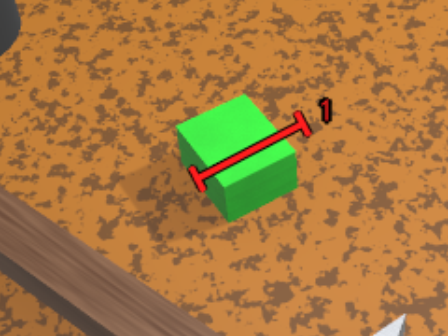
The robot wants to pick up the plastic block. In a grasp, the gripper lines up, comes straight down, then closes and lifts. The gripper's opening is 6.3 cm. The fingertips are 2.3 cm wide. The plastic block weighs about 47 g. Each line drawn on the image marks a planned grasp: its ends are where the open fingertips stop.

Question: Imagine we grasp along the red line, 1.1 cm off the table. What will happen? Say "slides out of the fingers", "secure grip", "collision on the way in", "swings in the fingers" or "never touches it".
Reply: secure grip
